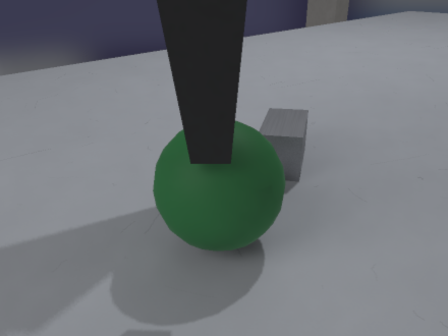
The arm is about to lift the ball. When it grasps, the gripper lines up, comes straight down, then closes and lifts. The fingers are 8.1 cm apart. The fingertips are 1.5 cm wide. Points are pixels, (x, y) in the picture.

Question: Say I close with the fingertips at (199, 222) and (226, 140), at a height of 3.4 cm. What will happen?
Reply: It's held firmly, and lifts cleanly.
